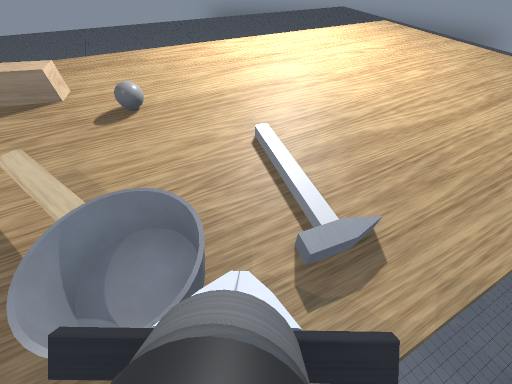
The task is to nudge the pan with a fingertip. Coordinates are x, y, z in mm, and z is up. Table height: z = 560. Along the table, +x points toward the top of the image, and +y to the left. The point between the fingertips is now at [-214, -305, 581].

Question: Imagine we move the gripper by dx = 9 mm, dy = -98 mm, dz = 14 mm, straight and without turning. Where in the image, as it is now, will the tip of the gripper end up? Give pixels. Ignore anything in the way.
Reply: [373, 254]

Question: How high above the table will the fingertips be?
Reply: 36 mm

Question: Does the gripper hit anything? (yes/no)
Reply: no
